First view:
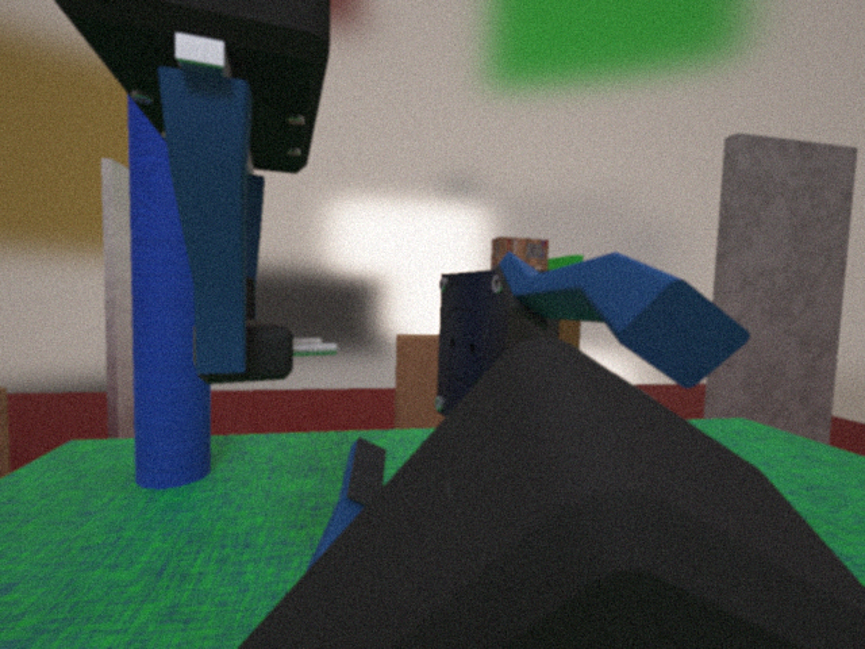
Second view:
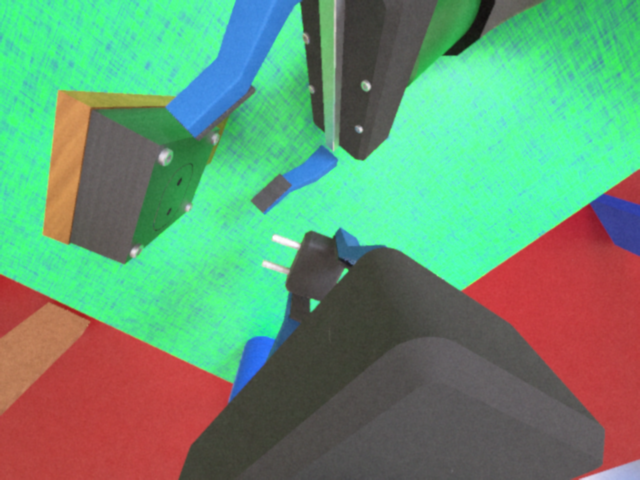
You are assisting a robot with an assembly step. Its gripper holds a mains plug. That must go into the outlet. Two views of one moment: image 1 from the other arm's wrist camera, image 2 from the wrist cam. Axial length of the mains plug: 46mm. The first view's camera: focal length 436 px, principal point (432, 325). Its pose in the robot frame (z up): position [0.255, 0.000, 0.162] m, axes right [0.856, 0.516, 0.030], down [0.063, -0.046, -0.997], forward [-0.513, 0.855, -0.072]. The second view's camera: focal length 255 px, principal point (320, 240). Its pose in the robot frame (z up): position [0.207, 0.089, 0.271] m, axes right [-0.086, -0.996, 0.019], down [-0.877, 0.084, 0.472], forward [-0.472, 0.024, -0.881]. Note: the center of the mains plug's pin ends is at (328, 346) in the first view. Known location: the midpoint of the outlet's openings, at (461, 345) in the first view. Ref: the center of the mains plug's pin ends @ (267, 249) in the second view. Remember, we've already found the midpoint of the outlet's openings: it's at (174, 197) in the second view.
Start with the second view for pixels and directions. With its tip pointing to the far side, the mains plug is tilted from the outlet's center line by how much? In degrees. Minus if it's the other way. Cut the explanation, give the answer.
5
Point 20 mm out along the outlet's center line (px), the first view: (418, 346)
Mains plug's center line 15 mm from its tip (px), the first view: (288, 347)
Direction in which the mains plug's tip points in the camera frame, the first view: [0.86, 0.00, 0.52]
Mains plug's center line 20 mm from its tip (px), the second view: (299, 261)
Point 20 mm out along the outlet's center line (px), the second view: (210, 215)
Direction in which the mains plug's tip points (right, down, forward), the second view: [-0.92, -0.34, -0.19]
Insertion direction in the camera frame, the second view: [-0.86, -0.45, -0.26]
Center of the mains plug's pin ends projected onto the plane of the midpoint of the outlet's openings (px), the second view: (171, 204)
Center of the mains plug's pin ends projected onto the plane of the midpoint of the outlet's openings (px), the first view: (457, 343)
